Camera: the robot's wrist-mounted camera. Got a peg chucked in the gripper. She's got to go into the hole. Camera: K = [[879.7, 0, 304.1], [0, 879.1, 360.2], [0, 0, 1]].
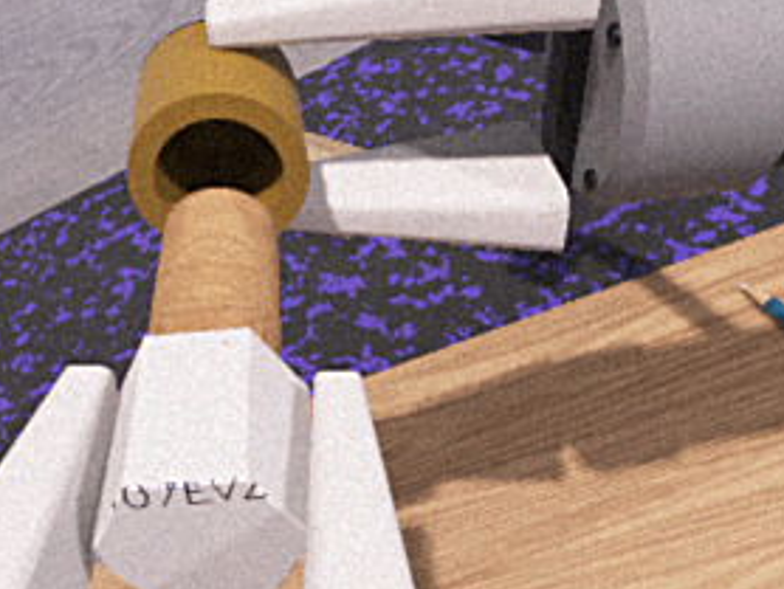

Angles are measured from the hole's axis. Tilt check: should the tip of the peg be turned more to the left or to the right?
left
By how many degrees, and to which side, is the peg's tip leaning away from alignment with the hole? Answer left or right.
3 degrees, right
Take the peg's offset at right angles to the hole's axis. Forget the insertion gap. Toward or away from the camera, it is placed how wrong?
Too far away from the camera
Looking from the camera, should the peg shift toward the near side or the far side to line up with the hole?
Near side
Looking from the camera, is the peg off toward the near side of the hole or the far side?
Far side
